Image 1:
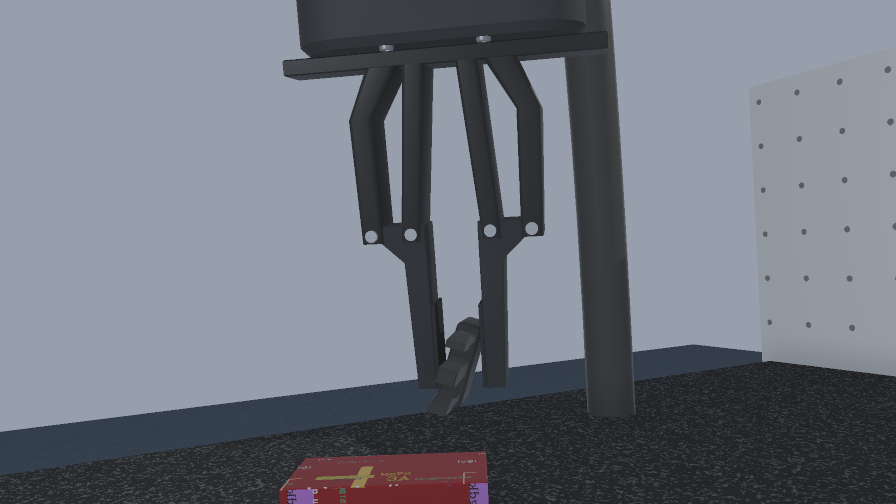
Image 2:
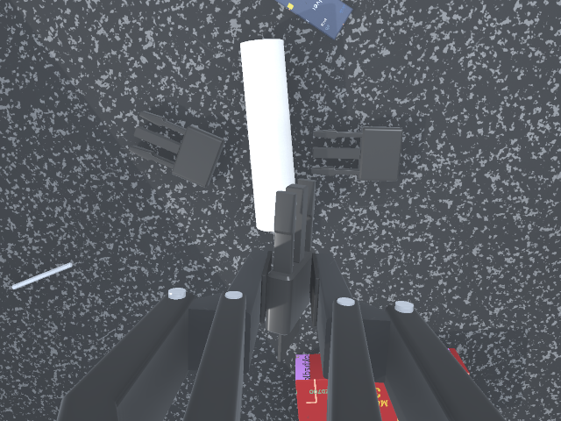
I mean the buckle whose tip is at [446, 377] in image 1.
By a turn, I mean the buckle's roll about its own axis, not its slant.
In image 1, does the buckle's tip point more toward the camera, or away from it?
toward
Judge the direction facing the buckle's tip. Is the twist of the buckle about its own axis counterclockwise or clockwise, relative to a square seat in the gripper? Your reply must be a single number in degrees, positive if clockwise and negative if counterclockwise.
18
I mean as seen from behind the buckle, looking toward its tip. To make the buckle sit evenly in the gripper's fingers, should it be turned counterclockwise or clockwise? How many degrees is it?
18° clockwise
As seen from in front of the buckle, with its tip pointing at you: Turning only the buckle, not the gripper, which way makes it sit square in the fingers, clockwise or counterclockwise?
counterclockwise
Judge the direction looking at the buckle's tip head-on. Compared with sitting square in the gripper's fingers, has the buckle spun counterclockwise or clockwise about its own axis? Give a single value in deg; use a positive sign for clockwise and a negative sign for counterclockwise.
18
